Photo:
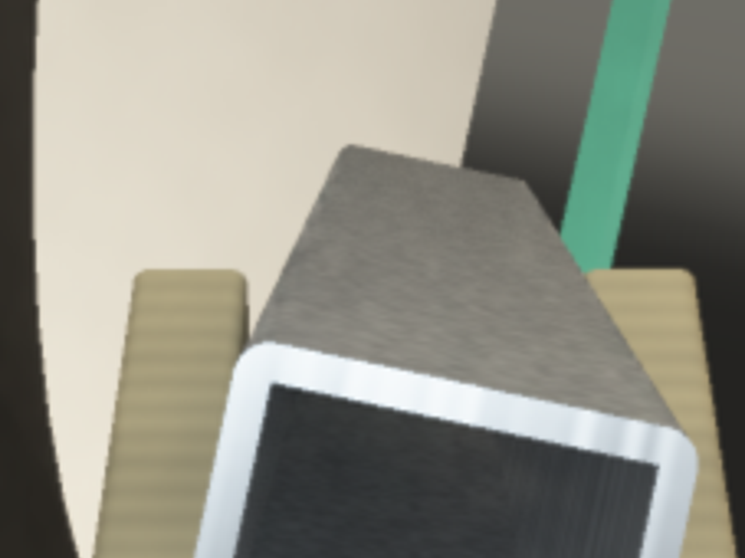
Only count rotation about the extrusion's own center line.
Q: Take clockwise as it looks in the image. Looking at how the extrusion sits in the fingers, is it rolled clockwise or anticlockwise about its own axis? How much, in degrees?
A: 12° clockwise
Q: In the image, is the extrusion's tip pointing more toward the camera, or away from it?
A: Away
